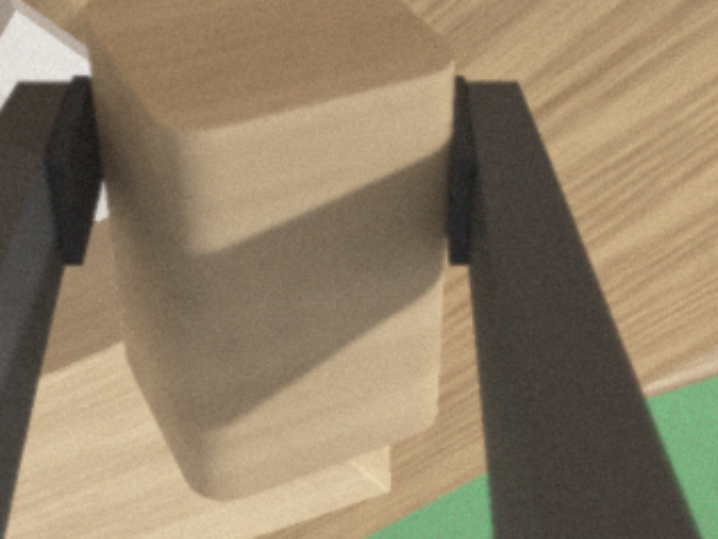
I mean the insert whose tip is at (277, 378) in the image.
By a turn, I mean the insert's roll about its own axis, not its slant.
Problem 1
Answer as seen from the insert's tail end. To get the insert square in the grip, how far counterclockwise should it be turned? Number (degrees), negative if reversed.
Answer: -26

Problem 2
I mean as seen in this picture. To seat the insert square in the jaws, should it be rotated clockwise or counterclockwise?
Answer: clockwise

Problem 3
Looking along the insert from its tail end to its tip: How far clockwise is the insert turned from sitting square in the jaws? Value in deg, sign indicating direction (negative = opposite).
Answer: -26
